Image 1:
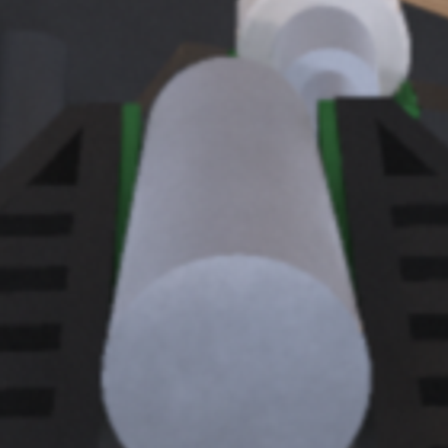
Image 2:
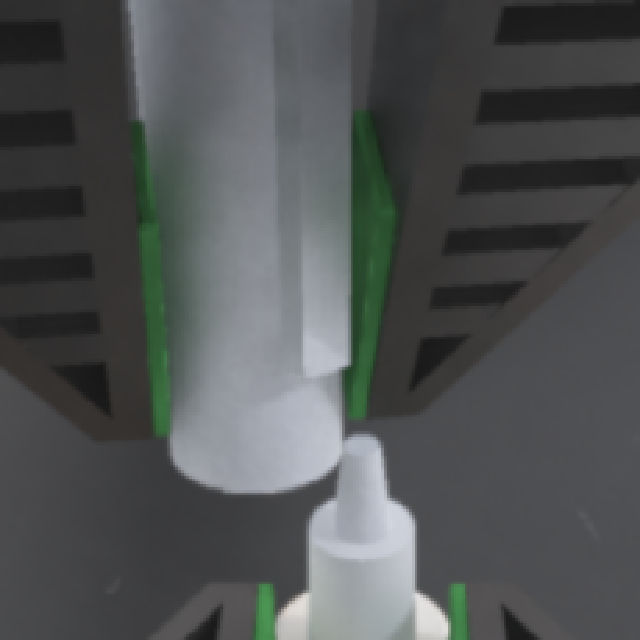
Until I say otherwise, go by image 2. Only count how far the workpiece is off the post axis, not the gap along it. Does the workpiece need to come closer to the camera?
No.
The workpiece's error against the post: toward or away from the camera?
Toward
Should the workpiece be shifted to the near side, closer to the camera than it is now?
No
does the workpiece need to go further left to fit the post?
no
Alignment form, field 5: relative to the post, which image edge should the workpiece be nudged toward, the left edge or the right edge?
Right edge
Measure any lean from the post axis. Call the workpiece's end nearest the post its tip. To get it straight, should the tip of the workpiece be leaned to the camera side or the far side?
Lean it 5° to the far side.
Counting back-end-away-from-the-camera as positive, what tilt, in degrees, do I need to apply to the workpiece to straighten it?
-5 degrees
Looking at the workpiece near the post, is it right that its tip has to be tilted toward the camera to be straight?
No
